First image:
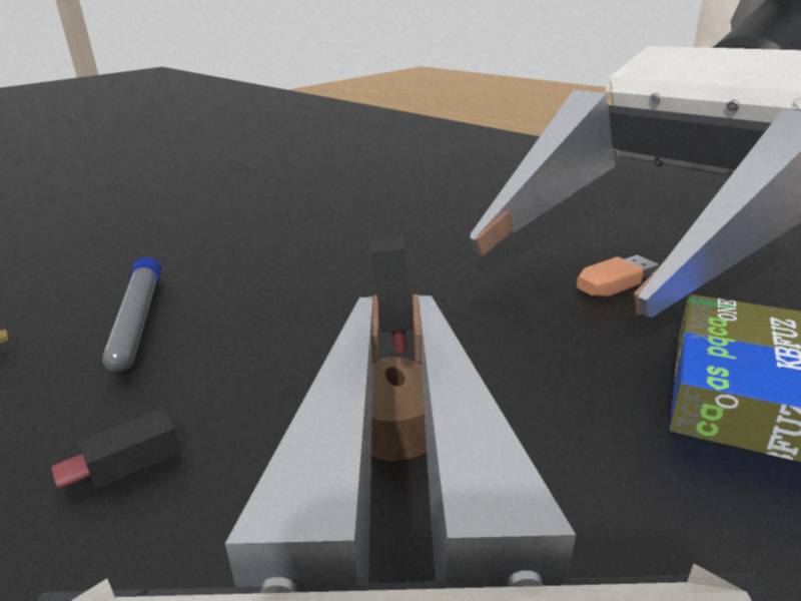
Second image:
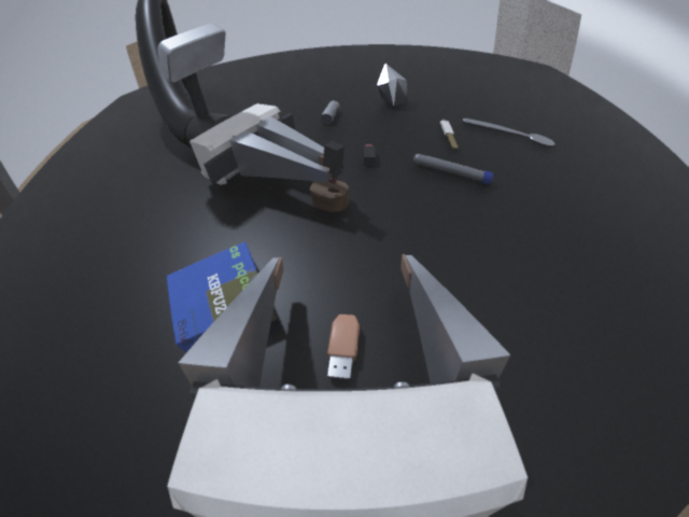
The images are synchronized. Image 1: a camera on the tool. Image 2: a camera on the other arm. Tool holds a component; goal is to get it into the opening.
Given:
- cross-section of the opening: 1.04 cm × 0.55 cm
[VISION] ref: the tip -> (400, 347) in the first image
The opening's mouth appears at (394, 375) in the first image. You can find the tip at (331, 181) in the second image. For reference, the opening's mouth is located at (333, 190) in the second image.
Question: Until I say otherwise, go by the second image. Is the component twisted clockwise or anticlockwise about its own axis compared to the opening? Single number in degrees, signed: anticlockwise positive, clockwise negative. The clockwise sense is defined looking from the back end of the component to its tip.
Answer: -13

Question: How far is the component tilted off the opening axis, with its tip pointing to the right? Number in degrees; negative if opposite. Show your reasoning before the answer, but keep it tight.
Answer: Tip at (331, 181)
30 mm back along its center line: (334, 148)
If it were straight, that would be at (328, 148)
The difference has a component of 5.8 px to the right
At about 1.39 px/mm, that's 5.8 / 1.39 = 4.2 mm
Its back end leans asin(4.2 / 30) = 8° that way, so its tip points to the left
So: -8

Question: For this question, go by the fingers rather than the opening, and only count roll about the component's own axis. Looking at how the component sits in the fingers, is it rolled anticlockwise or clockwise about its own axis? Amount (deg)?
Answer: anticlockwise, 1 deg

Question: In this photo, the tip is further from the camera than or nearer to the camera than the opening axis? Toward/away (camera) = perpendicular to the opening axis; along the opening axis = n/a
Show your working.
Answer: The second image: tip at (331, 181), opening at (333, 190)
The first image: tip at (400, 347), opening at (394, 375)
Let g be the gap along the axis, d the offset away from the second image's camera, and s the offset to the right in the second image
s ≈ -1.3 mm
In the second image it looks 7.2 mm out along the axis: 0.8 g + 0.6 d = 7.2
In the first image it looks 8.5 mm out along the axis: 0.81 g - 0.38 d + 0.45 s = 8.5
Solving: g = 10.4 mm, d = -1.8 mm
So: nearer

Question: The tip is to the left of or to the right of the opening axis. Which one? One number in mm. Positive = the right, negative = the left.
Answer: -1.3

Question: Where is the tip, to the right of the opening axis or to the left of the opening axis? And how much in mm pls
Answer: left, 1.3 mm
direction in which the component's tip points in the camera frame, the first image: [0.12, 0.92, 0.38]
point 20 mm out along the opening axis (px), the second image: (331, 169)
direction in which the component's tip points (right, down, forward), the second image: [-0.10, 0.64, 0.76]
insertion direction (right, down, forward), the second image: [0.04, 0.64, 0.77]
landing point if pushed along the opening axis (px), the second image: (332, 191)
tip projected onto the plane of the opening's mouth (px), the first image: (401, 375)
